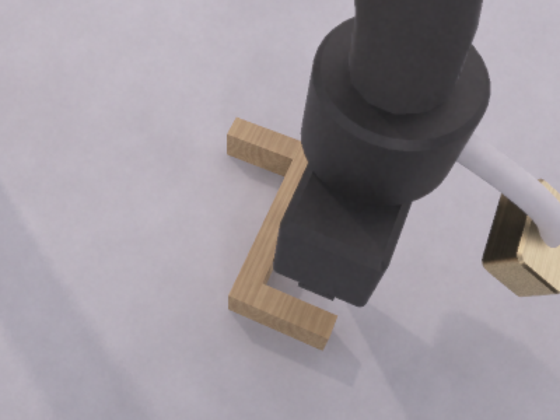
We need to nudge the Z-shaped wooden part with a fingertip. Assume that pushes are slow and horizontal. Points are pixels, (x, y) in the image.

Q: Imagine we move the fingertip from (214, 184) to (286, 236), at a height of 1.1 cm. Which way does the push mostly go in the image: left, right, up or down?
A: right

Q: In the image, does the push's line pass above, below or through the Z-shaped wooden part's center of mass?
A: Through it

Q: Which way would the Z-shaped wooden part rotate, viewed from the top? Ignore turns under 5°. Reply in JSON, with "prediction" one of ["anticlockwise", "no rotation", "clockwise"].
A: {"prediction": "no rotation"}
